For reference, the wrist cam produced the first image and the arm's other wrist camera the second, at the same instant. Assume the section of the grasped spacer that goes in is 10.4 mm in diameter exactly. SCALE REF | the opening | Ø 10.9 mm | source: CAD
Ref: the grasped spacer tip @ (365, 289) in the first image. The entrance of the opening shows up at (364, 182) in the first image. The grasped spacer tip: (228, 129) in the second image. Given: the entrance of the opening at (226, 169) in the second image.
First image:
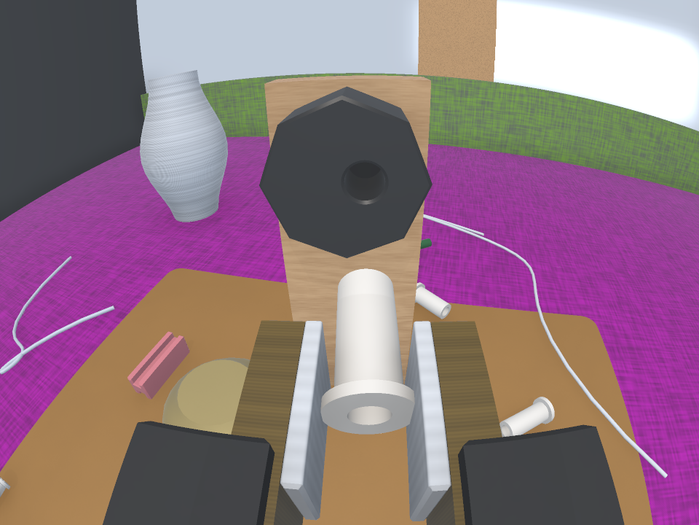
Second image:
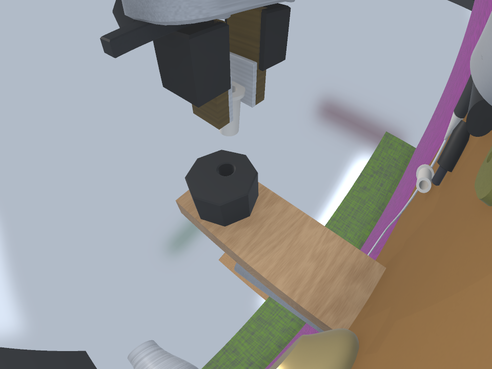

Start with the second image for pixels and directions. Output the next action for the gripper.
Tilt the grasped spacer's tail end 6° to the left and 5° further from the camera, pivoting on its tip. Move the grasped spacer 5 mm to the left and 6 mm further from the camera. Then slide it straight in.
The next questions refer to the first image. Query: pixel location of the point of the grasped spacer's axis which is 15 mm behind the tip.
(367, 355)
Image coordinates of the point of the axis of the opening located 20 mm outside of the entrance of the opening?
(364, 215)
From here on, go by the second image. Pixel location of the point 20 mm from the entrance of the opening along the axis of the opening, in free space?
(222, 146)
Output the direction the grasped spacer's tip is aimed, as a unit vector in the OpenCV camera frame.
[-0.07, 0.57, 0.82]
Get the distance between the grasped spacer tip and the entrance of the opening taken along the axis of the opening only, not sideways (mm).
36 mm
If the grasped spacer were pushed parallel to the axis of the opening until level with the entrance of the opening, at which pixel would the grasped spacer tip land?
(234, 174)
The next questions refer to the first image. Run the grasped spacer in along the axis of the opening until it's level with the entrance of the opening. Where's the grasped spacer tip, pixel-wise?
(366, 208)
